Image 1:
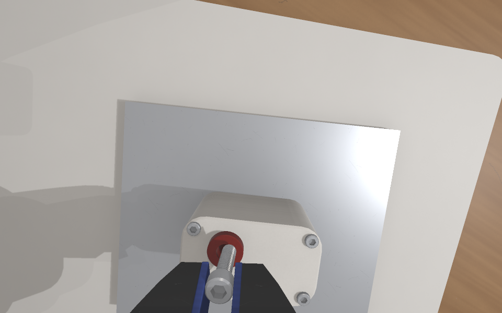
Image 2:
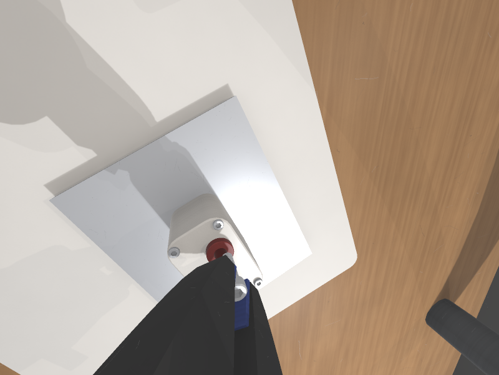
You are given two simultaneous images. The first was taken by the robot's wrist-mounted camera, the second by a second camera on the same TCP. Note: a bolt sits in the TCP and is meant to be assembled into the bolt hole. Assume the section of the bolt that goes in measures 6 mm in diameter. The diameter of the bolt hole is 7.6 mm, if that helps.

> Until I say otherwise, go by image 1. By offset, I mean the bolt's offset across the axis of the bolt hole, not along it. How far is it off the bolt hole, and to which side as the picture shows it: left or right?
1.6 mm to the right
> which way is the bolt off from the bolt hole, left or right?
right
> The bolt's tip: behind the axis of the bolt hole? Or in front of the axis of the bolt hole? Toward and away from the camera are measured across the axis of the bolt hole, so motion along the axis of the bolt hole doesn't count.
in front
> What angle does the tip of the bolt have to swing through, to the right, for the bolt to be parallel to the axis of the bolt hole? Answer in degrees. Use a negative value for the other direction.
-2
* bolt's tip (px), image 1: [229, 250]
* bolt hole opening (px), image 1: [225, 252]
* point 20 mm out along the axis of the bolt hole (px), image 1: [219, 279]
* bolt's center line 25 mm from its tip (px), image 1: [219, 288]
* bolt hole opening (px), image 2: [220, 254]
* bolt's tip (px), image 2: [227, 257]
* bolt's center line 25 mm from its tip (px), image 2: [236, 290]
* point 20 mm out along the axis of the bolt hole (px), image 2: [227, 278]
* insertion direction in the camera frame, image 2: [-0.29, -0.30, 0.91]
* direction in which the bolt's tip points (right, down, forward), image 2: [-0.26, -0.28, 0.93]
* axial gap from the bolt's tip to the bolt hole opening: 3.0 mm
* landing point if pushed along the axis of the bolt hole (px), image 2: [226, 253]
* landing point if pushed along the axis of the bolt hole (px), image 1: [229, 247]
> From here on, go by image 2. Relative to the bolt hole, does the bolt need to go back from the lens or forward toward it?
Forward toward the lens, 1.1 mm.
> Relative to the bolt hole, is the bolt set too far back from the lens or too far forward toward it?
Too far back from the lens, 1.1 mm.
